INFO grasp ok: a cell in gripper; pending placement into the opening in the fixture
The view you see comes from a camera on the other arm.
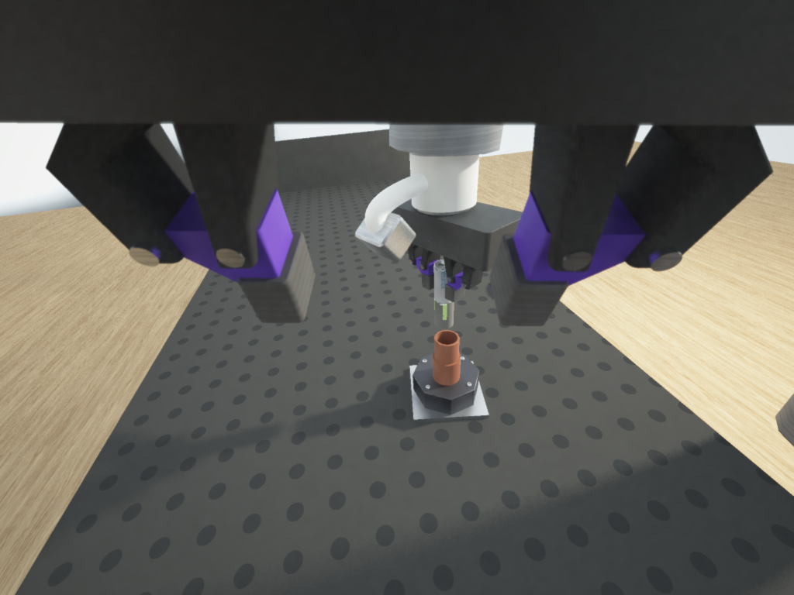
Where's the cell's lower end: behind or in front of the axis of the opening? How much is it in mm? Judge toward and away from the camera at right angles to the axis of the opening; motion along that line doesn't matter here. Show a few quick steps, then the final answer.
Bottom at [443, 323], opening at [446, 337]
Gap along the axis ≈ 15.5 mm
Pushed straight in, it lands at [443, 335]
Its miss has a component of 1.8 px away from the viewer
Scale that way ≈ 0.65 px/mm
Offset = 1.8 / 0.65 = 2.8 mm
Answer: behind, 2.8 mm
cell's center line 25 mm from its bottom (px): [444, 302]
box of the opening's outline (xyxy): [436, 331, 457, 344]
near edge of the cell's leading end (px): [443, 329]
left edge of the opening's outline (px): [436, 337]
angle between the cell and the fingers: 0°
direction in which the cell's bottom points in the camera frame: [0.07, 0.84, 0.53]
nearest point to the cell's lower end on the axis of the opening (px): [446, 325]
